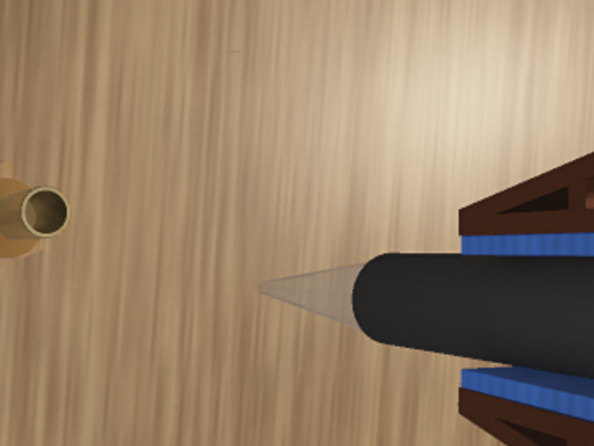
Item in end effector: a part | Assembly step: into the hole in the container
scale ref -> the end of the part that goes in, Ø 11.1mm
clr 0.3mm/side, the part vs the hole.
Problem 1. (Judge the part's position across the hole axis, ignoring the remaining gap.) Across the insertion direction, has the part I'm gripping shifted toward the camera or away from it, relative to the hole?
It has shifted away from the camera.

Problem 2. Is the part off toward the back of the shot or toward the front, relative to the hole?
Toward the back

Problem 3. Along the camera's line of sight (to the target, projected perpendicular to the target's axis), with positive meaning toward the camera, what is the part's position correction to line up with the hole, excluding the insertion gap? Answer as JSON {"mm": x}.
{"mm": 16.1}

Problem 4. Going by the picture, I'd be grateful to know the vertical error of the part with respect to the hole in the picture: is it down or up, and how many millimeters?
Down, 17.1 mm

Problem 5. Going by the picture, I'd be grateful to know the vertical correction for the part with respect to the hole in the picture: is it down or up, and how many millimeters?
Up, 17.1 mm
